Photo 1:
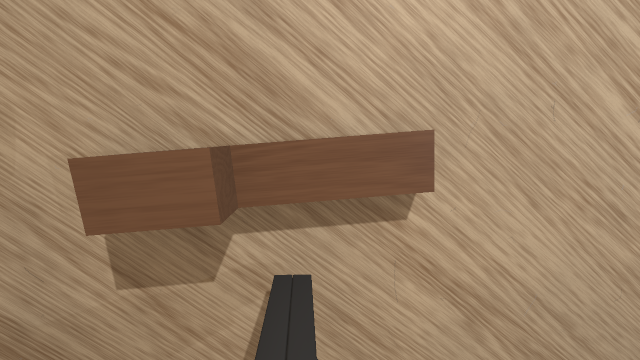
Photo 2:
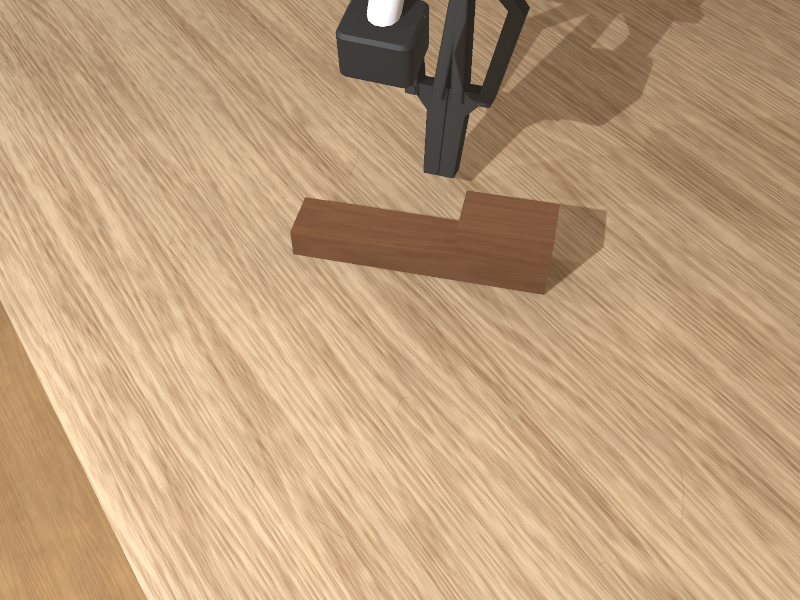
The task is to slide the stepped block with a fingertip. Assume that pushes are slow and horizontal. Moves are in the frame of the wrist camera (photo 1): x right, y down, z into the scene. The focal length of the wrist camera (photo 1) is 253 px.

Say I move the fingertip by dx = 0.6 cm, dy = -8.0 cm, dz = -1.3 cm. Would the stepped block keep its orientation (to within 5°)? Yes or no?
No

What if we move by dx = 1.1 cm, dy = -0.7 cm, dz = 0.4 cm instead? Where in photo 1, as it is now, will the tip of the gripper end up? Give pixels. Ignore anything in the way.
(315, 268)
